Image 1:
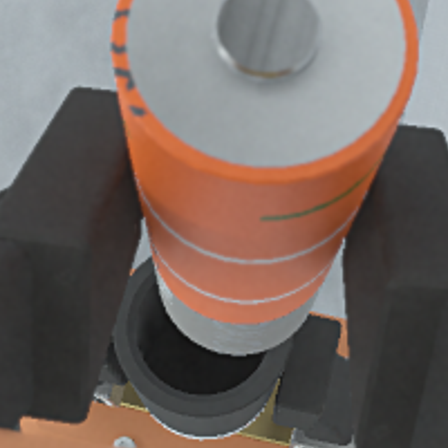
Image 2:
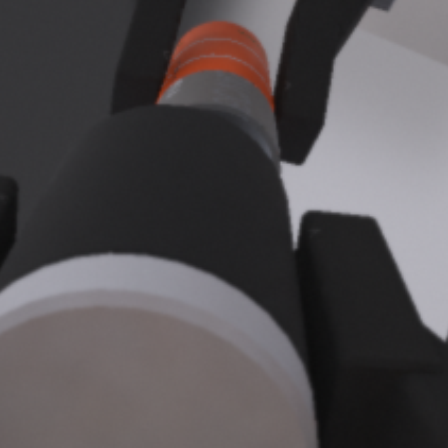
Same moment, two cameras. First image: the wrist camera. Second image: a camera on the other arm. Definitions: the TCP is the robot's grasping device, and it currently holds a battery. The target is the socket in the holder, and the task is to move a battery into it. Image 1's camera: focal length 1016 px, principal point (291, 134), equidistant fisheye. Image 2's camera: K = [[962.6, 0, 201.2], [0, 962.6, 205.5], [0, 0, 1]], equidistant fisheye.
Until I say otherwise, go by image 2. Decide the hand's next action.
Shift the battery 0.44 cm left and 0.26 cm toward the camera. Then push it straight in.
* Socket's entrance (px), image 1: (203, 326)
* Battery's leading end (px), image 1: (238, 276)
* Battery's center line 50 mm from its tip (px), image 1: (253, 141)
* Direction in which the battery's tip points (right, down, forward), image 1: [-0.08, 0.36, 0.93]
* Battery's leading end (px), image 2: (209, 172)
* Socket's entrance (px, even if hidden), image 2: (167, 222)
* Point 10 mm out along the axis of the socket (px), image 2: (173, 193)
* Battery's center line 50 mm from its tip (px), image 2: (217, 90)
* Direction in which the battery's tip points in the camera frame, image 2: [-0.04, 0.35, -0.94]
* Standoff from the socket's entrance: 2.80 cm
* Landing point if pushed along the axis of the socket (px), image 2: (201, 247)
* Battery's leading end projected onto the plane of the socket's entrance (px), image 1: (233, 317)
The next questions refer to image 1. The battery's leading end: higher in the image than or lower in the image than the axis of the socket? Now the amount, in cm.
Higher, 0.17 cm
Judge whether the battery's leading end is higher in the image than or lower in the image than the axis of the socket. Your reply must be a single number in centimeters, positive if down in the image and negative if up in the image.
-0.17
